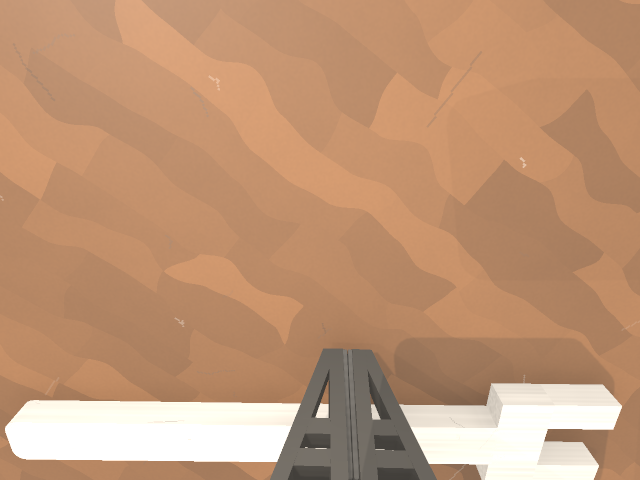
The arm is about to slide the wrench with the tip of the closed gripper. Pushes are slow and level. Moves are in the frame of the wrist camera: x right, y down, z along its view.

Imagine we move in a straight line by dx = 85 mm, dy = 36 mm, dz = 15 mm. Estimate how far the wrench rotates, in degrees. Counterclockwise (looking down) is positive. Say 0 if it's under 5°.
-17
